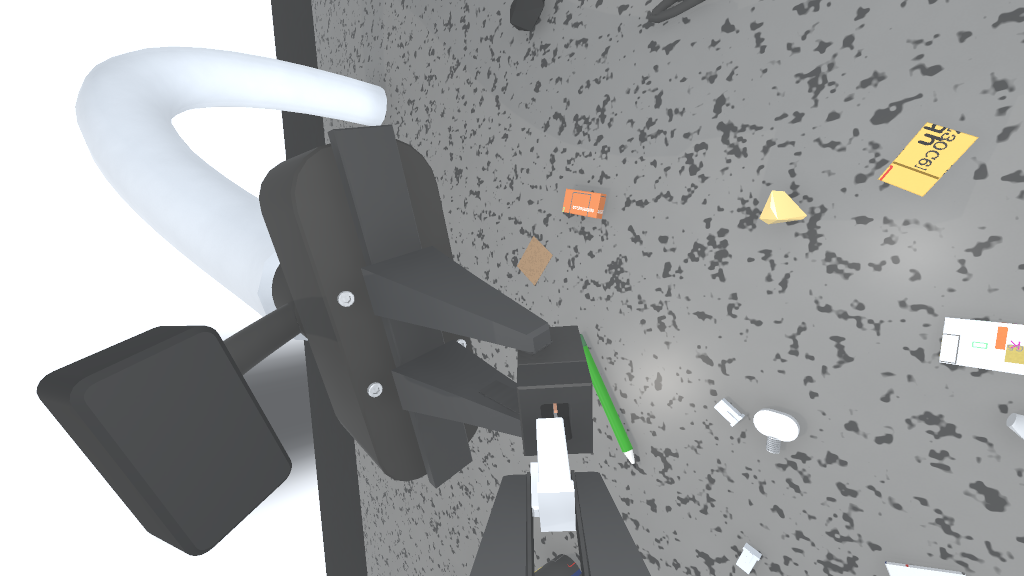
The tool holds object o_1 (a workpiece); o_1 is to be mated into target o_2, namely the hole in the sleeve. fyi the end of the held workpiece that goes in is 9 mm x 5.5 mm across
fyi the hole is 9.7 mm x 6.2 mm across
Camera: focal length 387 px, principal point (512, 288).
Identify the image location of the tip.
(550, 432)
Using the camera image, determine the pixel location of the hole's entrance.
(556, 422)
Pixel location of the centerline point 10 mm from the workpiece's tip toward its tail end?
(554, 476)
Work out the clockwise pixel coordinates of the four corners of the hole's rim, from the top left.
(539, 404), (571, 402), (572, 440), (542, 441)
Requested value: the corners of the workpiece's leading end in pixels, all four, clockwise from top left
(535, 417), (563, 416), (564, 447), (538, 448)
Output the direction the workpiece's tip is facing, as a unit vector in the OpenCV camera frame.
[0.02, -0.46, 0.89]
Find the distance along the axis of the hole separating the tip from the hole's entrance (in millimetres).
0 mm
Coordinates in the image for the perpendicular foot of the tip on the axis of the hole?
(556, 424)
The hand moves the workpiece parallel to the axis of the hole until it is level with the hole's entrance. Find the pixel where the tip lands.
(550, 431)
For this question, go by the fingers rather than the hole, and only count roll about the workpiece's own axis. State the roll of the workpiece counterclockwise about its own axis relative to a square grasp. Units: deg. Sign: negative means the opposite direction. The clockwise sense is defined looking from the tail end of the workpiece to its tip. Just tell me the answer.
0
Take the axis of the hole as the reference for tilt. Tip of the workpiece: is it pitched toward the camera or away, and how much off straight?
Toward, 4°
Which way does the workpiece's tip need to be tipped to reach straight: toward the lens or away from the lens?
Away from the lens, by 4°.
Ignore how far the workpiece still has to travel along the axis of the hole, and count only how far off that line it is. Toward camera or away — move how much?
2 mm toward the camera.
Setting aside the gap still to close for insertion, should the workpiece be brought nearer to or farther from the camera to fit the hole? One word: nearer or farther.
nearer
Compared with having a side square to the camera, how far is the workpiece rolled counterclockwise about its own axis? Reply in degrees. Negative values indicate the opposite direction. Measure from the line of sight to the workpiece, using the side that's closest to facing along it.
-1
